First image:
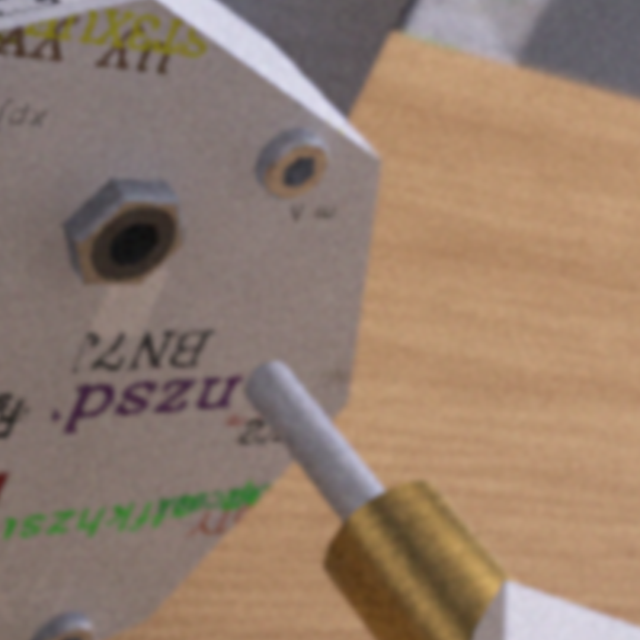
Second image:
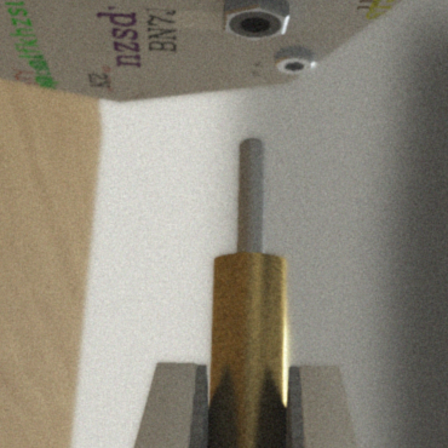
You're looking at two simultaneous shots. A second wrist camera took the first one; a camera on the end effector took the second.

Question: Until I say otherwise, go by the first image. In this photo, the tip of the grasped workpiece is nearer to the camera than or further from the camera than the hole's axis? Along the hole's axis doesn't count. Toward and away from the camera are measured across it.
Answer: Further

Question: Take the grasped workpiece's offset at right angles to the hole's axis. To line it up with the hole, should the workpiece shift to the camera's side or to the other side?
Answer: the camera's side
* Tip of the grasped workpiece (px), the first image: [261, 376]
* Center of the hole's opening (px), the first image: [133, 243]
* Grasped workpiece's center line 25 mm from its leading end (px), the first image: [436, 599]
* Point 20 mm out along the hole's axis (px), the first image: [252, 398]
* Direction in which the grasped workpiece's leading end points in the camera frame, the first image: [-0.59, -0.64, 0.49]
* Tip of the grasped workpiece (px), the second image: [252, 140]
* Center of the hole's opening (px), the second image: [255, 24]
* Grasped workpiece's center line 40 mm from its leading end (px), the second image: [247, 420]
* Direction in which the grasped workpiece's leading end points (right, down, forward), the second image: [0.02, -0.96, 0.26]
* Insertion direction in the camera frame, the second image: [0.02, -0.96, 0.26]
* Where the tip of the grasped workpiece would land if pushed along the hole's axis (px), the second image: [254, 32]
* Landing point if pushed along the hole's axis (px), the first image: [157, 243]

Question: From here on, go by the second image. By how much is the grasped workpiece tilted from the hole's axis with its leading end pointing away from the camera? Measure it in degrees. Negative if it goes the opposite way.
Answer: 0
